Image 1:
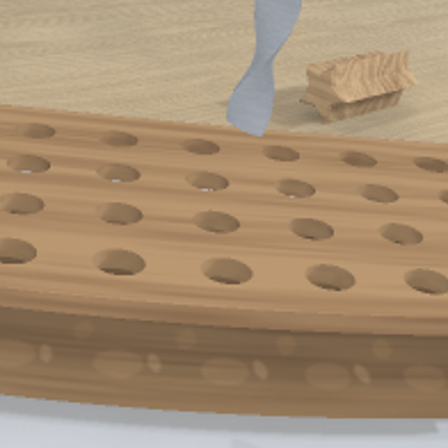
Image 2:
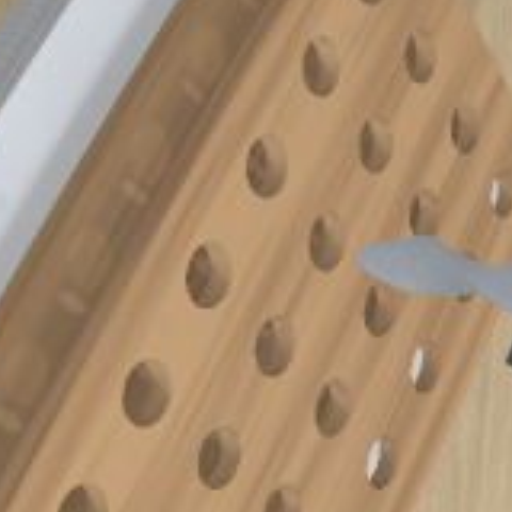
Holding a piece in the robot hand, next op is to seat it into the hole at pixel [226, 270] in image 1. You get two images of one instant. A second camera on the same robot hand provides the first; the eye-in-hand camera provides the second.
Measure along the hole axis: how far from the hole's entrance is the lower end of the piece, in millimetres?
36.8 mm
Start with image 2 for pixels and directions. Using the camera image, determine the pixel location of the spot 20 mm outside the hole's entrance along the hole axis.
(302, 288)
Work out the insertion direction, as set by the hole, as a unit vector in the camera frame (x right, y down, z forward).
[-0.77, -0.18, 0.62]
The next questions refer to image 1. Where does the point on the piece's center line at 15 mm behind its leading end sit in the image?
(264, 55)
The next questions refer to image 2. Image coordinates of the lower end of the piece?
(374, 254)
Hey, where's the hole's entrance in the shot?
(209, 275)
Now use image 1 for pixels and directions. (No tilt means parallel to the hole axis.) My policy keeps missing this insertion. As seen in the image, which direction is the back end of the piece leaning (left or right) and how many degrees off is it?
Right, 6 degrees
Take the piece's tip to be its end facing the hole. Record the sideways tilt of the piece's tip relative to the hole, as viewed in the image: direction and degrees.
Left, 6°
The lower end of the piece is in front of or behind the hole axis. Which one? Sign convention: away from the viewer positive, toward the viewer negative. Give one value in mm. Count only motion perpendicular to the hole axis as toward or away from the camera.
-8.5
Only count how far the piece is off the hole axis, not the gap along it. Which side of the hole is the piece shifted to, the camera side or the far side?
The camera side, 8.5 mm.
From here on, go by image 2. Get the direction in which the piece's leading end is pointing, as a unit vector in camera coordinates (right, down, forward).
[-0.70, -0.25, 0.67]
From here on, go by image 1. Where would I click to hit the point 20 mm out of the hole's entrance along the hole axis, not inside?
(241, 188)
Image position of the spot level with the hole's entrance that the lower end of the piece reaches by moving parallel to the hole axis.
(215, 288)
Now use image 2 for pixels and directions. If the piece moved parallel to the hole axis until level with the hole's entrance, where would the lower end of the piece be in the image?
(192, 233)
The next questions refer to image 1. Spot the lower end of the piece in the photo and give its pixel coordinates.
(244, 126)
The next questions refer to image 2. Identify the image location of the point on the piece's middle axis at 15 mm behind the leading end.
(454, 271)
